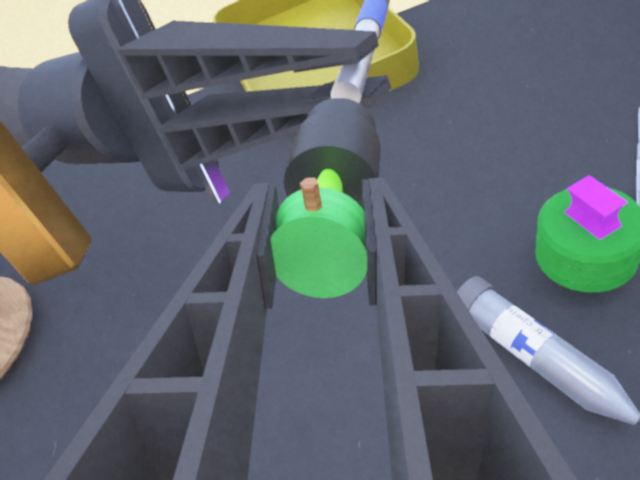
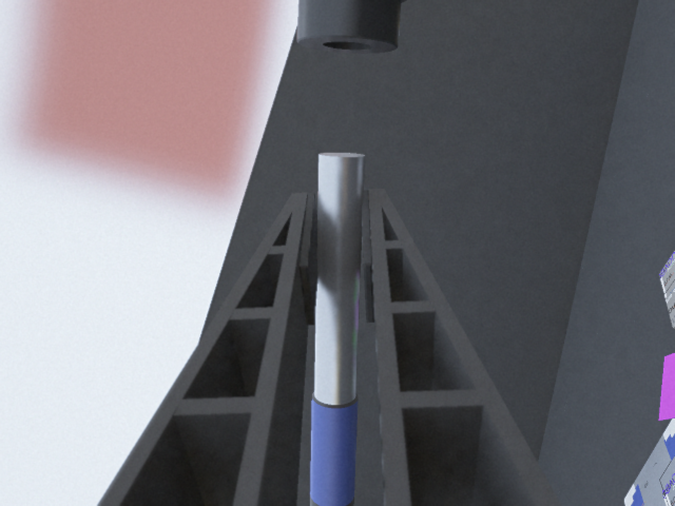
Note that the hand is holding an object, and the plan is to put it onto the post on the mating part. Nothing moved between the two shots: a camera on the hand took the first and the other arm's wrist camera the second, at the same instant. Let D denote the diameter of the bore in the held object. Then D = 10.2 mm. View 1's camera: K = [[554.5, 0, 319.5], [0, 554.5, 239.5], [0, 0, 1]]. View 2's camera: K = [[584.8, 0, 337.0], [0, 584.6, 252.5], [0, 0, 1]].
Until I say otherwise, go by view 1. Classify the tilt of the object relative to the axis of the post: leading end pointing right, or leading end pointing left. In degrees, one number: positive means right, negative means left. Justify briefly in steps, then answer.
Leading end at (340, 129)
50 mm back along its center line: (320, 242)
If it were straight, that would be at (305, 240)
The difference has a component of 15.1 px right
At about 4.41 px/mm, that's 15.1 / 4.41 = 3.4 mm
Its tail end leans asin(3.4 / 50) = 4° that way, so its leading end points left
=> -4
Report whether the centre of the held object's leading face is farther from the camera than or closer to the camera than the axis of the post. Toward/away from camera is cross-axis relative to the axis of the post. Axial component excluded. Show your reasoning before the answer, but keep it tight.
View 1: leading end at (340, 129), post at (345, 95)
View 2: leading end at (347, 45), post at (342, 154)
Let g be the gap along the axis, d the offset away from view 1's camera, and s the offset to the right in view 1
s ≈ 1.7 mm
In view 1 it looks 9.6 mm out along the axis: 0.46 g + 0.89 d - 0.01 s = 9.6
In view 2 it looks 22.1 mm out along the axis: 1.0 g - 0.05 d + 0.07 s = 22.1
Solving: g = 22.0 mm, d = -0.5 mm
=> closer
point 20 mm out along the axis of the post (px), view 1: (335, 126)
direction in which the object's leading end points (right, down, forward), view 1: [0.12, -0.66, 0.75]
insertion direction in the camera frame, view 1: [0.19, -0.65, 0.74]
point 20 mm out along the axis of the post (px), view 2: (344, 55)
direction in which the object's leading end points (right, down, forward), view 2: [-0.06, 0.98, 0.19]
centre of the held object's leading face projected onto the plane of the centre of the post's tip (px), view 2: (344, 154)
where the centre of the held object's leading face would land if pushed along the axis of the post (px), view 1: (351, 95)
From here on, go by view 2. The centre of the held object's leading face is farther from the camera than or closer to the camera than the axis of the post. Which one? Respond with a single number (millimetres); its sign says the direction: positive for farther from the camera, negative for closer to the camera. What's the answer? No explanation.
+1.8
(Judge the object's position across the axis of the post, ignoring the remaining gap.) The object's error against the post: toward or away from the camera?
Away
